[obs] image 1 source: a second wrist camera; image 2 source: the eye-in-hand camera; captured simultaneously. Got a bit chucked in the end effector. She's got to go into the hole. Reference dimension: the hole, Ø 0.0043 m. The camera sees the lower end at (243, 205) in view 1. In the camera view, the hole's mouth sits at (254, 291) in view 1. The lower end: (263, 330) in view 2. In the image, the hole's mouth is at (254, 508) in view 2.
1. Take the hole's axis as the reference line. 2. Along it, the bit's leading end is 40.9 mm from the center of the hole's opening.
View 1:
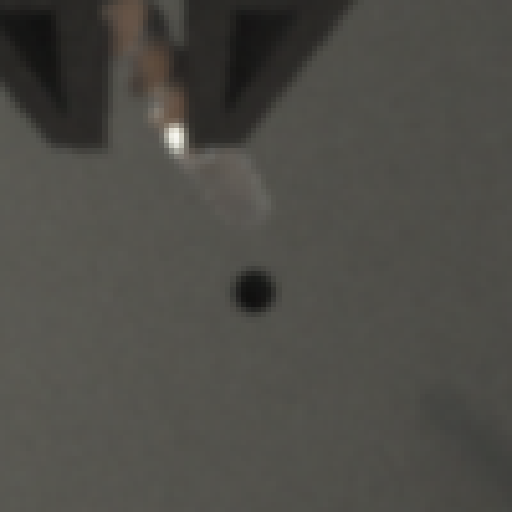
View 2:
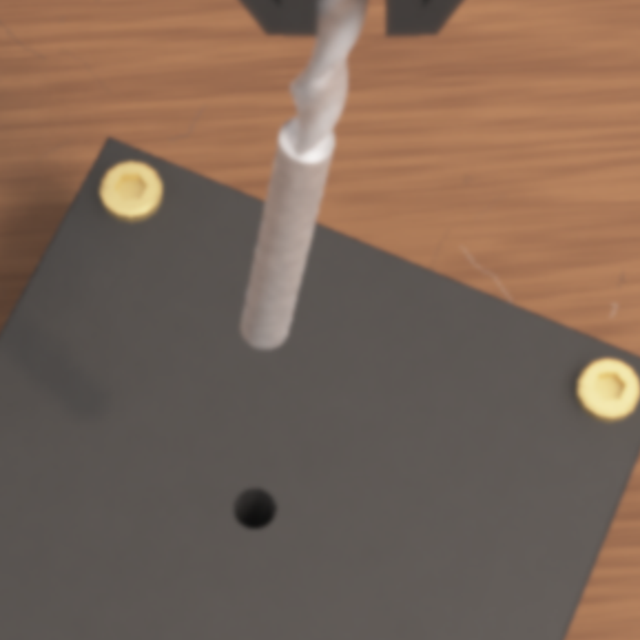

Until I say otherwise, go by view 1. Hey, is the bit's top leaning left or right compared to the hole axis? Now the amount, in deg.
left, 6°
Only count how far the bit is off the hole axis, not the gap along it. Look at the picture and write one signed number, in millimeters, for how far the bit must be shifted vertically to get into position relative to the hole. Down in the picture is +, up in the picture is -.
-2 mm
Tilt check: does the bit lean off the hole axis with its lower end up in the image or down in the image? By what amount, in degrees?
up, 5°
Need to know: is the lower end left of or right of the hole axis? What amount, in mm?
left, 1 mm
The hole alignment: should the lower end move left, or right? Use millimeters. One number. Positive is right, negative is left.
1
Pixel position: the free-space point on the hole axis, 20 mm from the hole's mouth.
(252, 242)
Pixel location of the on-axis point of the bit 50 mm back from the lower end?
(150, 62)
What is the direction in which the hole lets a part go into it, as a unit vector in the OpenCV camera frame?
[0.05, 0.14, 0.99]
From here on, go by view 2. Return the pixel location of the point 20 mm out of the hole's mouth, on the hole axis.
(255, 440)
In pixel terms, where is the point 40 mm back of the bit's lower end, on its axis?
(326, 53)
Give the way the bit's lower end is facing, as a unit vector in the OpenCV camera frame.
[-0.14, 0.47, 0.87]
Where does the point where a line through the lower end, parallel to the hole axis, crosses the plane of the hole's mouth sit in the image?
(260, 488)
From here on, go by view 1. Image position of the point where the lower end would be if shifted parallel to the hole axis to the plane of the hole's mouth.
(248, 313)
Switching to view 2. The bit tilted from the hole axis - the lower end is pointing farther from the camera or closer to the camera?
closer
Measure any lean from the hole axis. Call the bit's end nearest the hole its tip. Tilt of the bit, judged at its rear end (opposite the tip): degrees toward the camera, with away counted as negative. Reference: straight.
-5°
